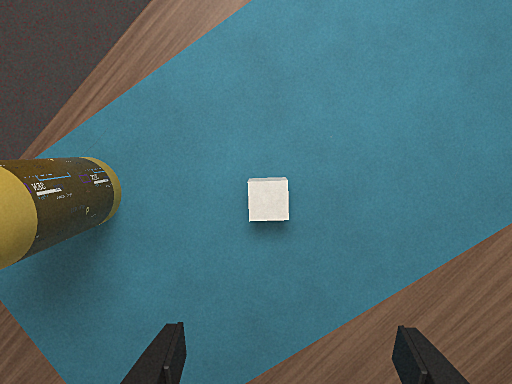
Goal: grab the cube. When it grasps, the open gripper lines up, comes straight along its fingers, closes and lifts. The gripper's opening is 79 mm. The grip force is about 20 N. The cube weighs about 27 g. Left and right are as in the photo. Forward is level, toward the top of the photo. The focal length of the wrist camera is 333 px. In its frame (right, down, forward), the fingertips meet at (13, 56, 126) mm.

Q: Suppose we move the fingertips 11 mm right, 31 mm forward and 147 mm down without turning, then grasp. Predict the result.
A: It's held firmly, and lifts cleanly.
